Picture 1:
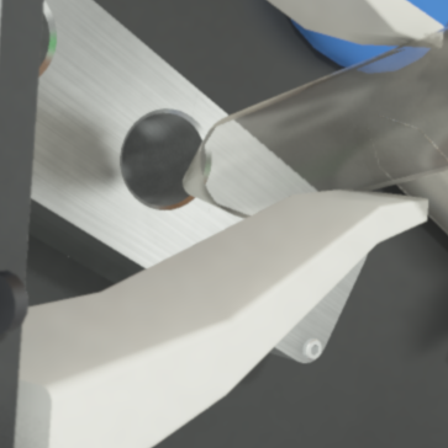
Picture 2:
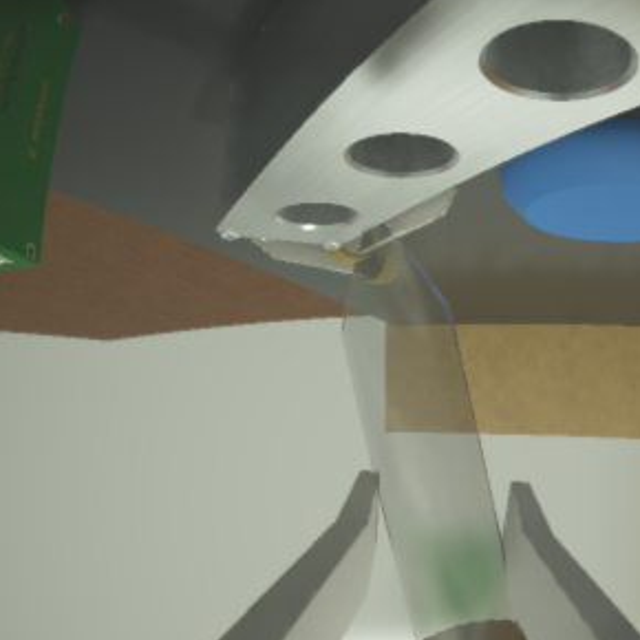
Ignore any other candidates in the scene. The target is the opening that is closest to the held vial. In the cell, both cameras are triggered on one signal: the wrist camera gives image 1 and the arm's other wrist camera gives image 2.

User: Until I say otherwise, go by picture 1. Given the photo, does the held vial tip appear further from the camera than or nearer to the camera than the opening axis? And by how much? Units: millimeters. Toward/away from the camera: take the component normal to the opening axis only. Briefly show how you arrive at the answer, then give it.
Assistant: Picture 1: tip at [193, 183], opening at [168, 159]
Picture 2: tip at [374, 228], opening at [401, 157]
Let g be the gap along the axis, d the offset away from picture 1's camera, and s the offset downward in picture 1
s ≈ 5.9 mm
In picture 1 it looks 6.6 mm out along the axis: 0.52 g + 0.85 d - 0.02 s = 6.6
In picture 2 it looks 16.8 mm out along the axis: 0.91 g + 0.41 d = 16.8
Solving: g = 20.6 mm, d = -4.7 mm
So: 4.7 mm nearer

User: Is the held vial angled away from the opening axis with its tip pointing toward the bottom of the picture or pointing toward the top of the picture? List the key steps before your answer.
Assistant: Tip at [193, 183]
50 mm back along its center line: [324, 141]
If it were straight, that would be at [327, 195]
The difference has a component of 54.0 px toward the top of the picture
At about 4.72 px/mm, that's 54.0 / 4.72 = 11.4 mm
Its back end leans asin(11.4 / 50) = 13° that way, so its tip points toward the bottom of the picture
So: down

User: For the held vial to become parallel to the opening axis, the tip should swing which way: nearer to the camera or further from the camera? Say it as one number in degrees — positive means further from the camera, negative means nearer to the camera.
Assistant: -1
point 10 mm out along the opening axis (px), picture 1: [188, 160]
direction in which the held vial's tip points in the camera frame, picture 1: [-0.73, 0.21, 0.65]
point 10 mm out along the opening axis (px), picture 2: [400, 194]
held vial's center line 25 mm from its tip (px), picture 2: [397, 331]
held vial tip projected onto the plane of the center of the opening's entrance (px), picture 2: [377, 149]
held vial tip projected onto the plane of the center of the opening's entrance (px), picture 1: [151, 179]
